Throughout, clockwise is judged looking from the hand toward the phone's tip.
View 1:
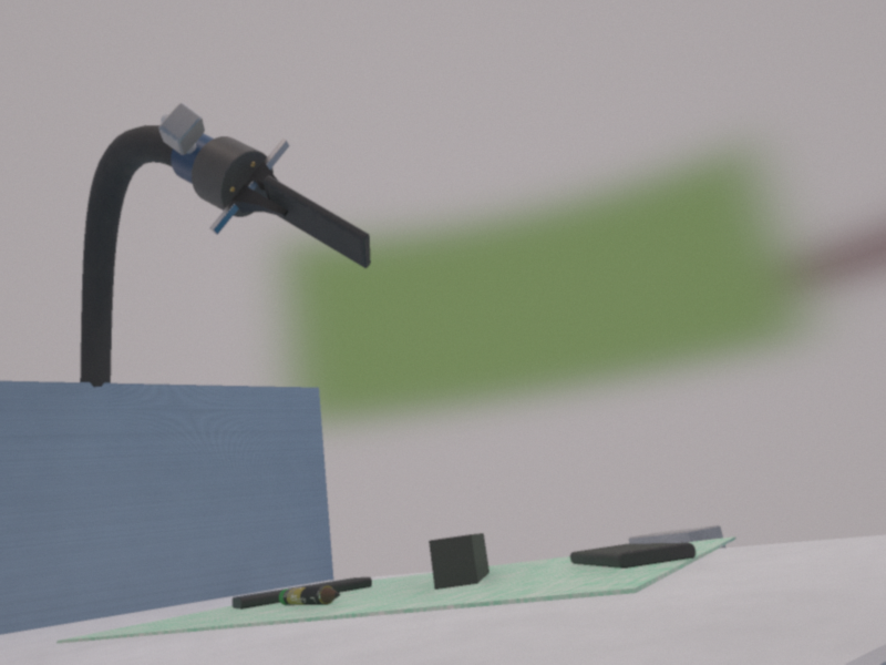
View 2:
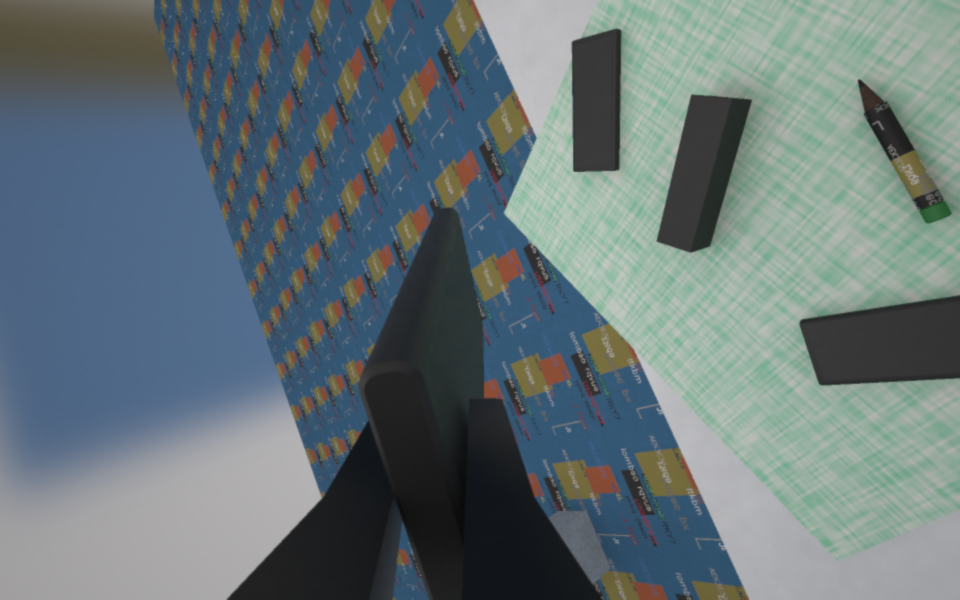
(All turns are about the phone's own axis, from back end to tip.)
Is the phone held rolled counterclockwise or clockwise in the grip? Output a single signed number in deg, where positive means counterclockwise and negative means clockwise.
12
